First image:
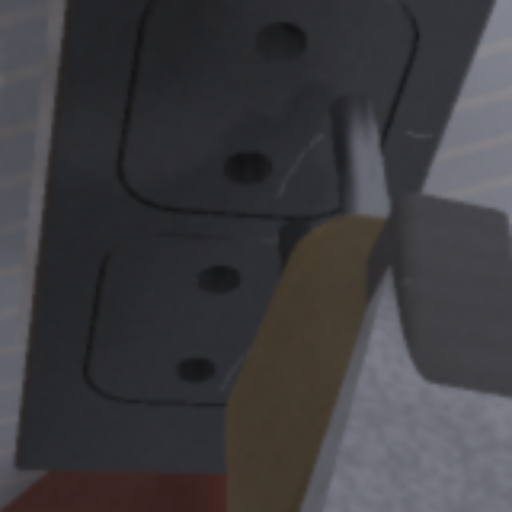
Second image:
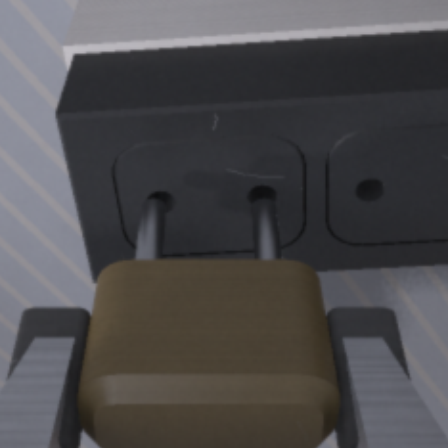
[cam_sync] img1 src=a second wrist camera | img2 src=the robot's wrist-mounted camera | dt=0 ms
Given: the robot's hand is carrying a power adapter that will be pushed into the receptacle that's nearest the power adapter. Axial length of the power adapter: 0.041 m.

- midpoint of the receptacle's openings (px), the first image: (263, 108)
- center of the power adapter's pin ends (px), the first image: (322, 170)
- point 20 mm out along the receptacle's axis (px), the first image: (273, 261)
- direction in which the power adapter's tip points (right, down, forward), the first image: [-0.10, -0.63, 0.77]
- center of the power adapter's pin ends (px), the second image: (208, 206)
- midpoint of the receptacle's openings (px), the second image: (211, 199)
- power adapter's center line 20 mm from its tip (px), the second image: (208, 296)
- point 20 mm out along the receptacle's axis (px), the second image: (211, 281)
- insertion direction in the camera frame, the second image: [0.00, -0.52, 0.85]
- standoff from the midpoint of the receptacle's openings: 8.2 mm
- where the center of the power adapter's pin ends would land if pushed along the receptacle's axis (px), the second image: (208, 175)
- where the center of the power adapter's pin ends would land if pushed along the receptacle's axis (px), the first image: (316, 112)
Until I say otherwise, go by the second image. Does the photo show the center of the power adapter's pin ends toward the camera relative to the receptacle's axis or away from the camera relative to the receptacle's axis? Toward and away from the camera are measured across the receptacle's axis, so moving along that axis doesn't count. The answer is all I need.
toward
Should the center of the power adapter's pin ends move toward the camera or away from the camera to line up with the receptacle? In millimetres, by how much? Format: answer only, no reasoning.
away, 5.7 mm
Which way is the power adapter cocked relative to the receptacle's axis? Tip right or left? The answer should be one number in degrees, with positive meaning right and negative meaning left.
0
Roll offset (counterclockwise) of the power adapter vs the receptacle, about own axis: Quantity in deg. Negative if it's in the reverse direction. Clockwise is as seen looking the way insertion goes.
-4
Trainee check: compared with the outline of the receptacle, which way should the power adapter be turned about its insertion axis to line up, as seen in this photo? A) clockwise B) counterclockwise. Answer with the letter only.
B
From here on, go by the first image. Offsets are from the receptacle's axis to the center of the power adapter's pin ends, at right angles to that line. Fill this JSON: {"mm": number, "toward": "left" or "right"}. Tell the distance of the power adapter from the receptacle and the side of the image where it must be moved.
{"mm": 5.6, "toward": "left"}
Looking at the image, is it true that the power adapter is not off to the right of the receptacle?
No
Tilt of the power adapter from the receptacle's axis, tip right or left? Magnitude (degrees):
0°
